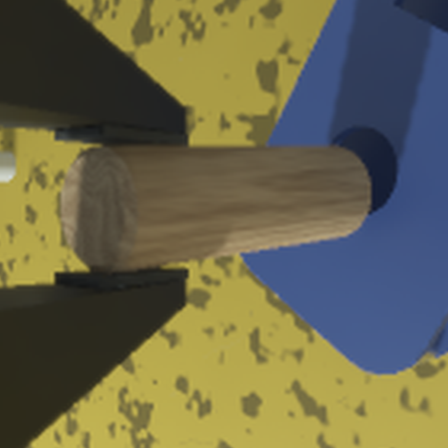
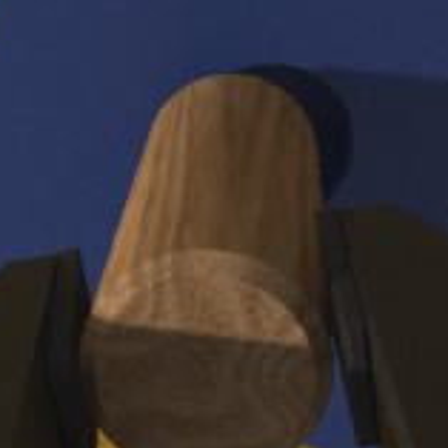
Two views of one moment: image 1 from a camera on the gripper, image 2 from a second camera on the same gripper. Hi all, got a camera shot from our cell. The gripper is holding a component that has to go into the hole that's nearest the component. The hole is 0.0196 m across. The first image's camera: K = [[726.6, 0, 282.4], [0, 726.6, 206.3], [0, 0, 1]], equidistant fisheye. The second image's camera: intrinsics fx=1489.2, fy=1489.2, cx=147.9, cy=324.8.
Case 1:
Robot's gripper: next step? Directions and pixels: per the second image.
Swing the component's tail end 3° right, pivoting on its tip. Shift the component 4.6 mm right and 1.5 mm away from the camera. Then slide it straight in.
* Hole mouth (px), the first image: (358, 170)
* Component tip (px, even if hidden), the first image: (336, 191)
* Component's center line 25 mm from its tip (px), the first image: (258, 197)
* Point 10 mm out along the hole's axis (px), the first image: (332, 168)
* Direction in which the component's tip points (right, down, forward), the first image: [0.64, -0.06, 0.77]
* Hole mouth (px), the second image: (270, 146)
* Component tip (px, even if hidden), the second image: (231, 155)
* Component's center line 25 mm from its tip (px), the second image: (223, 222)
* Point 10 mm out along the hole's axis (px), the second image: (275, 169)
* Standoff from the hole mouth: 6.4 mm
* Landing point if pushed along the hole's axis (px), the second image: (230, 140)
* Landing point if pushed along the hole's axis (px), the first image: (353, 191)
